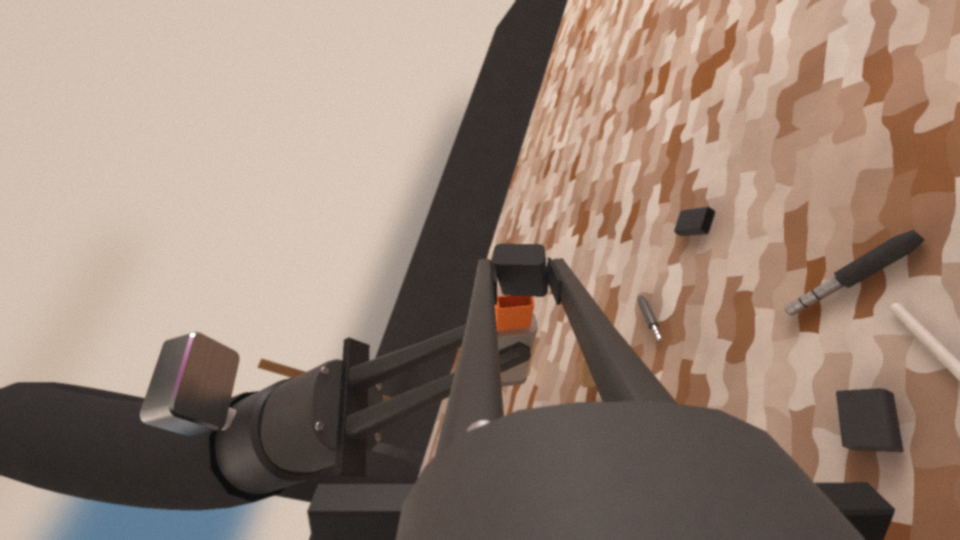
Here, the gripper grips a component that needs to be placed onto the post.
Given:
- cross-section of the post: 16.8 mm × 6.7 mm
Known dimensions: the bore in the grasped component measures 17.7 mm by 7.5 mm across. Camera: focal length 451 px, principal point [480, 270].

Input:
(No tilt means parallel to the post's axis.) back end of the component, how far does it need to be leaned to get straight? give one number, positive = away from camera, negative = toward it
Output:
+3°
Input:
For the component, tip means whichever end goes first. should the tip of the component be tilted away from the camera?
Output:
no
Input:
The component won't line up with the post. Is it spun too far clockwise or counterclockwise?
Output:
It's spun 15° too far clockwise.
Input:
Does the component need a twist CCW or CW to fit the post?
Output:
It needs a 15° twist CCW.
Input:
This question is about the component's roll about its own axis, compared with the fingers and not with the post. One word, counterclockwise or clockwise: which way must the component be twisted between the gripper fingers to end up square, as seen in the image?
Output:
counterclockwise
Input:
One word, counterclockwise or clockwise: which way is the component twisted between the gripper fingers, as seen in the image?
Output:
clockwise
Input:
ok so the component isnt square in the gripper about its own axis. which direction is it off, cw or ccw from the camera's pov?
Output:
cw
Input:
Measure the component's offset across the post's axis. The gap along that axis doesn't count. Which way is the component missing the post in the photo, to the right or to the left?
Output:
It's missing it to the right.
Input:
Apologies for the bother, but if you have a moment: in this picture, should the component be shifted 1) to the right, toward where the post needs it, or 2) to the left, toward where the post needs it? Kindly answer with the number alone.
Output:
2
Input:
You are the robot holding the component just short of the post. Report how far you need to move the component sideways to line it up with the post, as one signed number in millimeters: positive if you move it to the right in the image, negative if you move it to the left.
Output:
-3 mm
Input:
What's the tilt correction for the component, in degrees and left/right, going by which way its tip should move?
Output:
10° left
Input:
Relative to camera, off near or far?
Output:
Far
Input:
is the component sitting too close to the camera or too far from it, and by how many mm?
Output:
too far from the camera, 1 mm
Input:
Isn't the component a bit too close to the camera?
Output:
No
